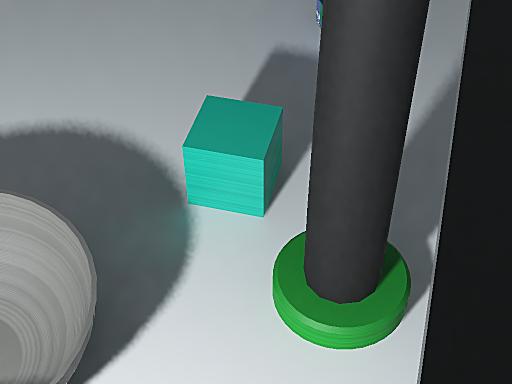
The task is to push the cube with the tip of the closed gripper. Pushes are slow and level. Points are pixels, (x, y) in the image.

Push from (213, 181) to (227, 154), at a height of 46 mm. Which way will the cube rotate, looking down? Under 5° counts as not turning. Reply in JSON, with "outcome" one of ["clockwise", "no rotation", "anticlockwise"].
{"outcome": "no rotation"}
